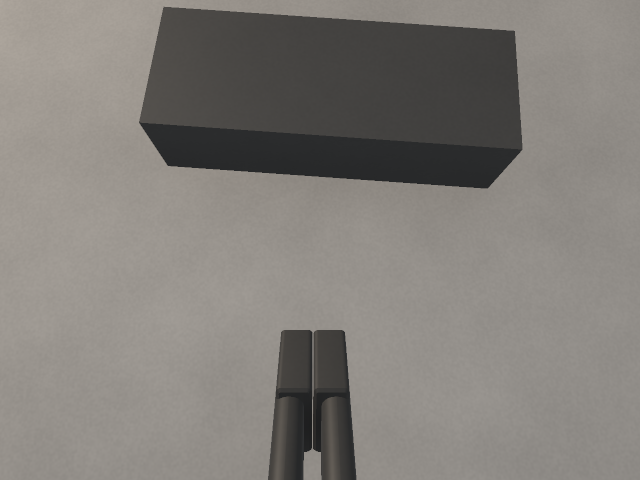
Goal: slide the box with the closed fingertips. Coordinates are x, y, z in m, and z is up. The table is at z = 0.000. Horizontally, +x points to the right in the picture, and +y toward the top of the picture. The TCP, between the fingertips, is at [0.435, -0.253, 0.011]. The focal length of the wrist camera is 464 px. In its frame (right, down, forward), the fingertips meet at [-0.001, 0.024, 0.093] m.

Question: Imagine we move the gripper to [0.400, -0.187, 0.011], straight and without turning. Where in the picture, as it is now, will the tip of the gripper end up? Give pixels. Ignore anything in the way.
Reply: [171, 76]

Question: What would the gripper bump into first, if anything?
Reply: The box
